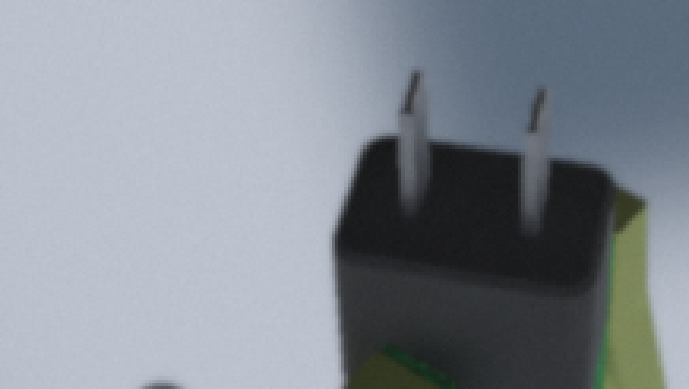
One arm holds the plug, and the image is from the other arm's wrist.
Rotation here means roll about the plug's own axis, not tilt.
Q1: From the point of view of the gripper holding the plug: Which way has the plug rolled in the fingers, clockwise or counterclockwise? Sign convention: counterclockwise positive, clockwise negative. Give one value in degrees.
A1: -26
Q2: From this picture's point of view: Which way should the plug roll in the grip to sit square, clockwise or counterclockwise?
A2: Clockwise
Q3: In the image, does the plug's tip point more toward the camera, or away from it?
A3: Toward
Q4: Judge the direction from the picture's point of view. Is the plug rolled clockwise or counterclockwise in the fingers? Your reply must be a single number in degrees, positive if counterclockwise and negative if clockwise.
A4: 26
